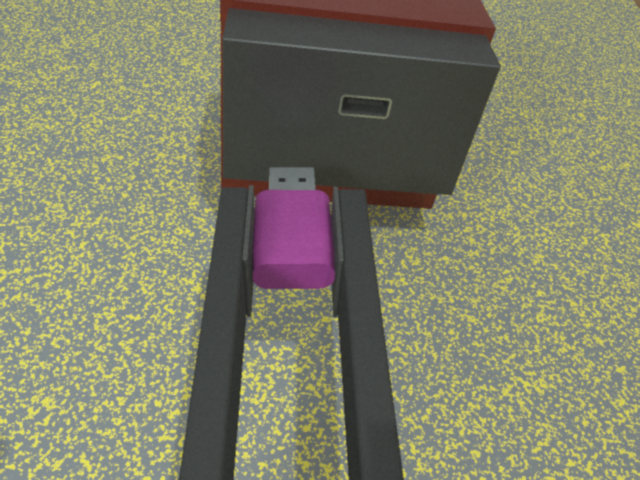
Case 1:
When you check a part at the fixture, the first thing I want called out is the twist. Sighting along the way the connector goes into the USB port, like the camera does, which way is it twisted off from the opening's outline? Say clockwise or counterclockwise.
counterclockwise

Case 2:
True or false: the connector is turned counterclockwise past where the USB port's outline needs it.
True

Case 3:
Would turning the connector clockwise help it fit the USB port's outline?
Yes.

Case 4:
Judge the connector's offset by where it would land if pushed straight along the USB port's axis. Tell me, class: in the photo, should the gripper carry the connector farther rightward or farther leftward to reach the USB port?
It should carry it farther rightward.

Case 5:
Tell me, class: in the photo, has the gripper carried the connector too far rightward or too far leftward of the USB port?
It has carried it too far leftward.

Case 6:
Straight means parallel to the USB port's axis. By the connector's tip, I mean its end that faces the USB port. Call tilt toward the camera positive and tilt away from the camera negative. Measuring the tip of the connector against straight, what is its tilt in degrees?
-2°

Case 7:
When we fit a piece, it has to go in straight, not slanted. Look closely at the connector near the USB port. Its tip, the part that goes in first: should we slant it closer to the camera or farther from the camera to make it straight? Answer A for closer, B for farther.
A

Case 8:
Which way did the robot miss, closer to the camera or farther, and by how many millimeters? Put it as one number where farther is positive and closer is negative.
+11.8 mm
